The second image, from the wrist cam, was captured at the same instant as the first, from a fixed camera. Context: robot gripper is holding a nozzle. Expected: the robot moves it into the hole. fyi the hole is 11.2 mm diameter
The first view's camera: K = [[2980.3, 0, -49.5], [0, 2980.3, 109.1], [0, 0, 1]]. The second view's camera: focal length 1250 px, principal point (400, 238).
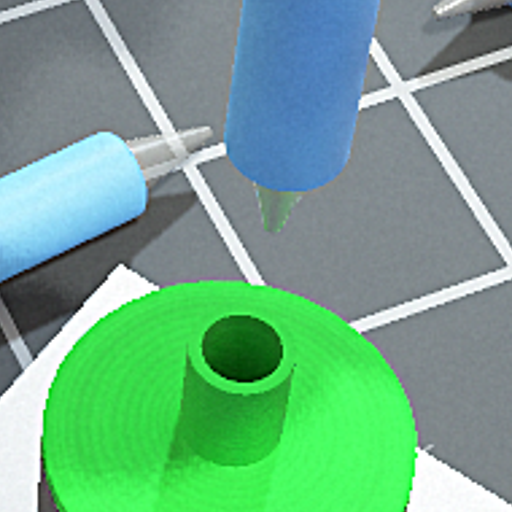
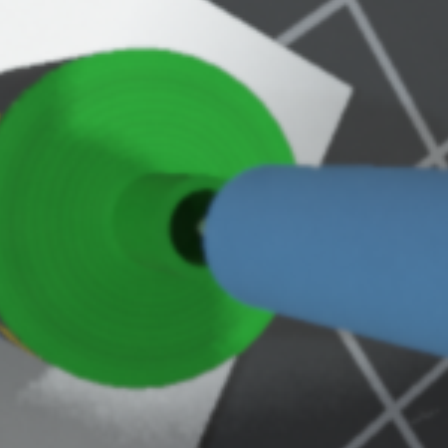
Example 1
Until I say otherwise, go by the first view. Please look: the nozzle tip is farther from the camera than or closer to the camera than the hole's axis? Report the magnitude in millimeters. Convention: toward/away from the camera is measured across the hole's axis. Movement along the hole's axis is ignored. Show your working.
The first view: leading end at (272, 226), hole at (242, 348)
The second view: leading end at (207, 227), hole at (206, 228)
Let g be the gap along the axis, d the offset away from the first view's camera, and s the offset to the right in the first view
s ≈ 1.6 mm
In the first view it looks 16.7 mm out along the axis: 0.56 g + 0.83 d = 16.7
In the second view it looks 0.1 mm out along the axis: 0.39 g - 0.91 d - 0.18 s = 0.1
Solving: g = 18.6 mm, d = 7.6 mm
Answer: farther, 7.6 mm
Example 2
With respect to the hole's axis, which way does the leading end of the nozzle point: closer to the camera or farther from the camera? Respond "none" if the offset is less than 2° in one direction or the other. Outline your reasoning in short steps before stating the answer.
If it were straight, the nozzle would be seen about 36° from end-on
It's seen about 36° from end-on
Its rear end leans 36 - 36 = 0°
Answer: none
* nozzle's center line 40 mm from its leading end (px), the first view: (304, 36)
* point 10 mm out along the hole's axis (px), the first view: (248, 307)
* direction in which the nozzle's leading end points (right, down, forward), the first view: [-0.01, 0.62, 0.79]
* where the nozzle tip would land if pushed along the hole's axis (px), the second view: (154, 219)
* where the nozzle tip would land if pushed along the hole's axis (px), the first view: (260, 305)
